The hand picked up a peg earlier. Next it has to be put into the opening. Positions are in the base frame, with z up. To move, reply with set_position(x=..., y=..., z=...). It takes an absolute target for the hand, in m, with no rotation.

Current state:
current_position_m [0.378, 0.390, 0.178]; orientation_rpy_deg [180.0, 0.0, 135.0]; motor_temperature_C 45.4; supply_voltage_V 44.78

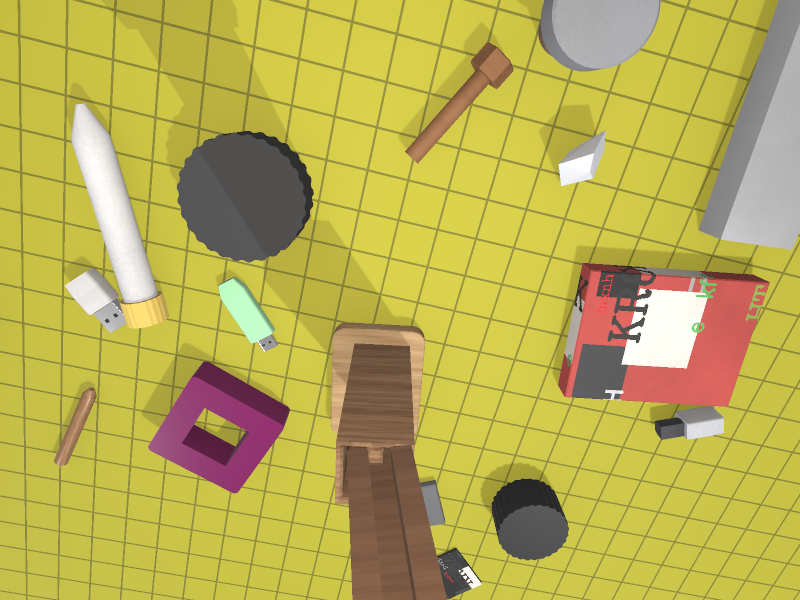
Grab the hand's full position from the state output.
[0.378, 0.390, 0.178]
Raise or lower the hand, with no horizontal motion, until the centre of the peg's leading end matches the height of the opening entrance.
set_position(x=0.378, y=0.390, z=0.166)
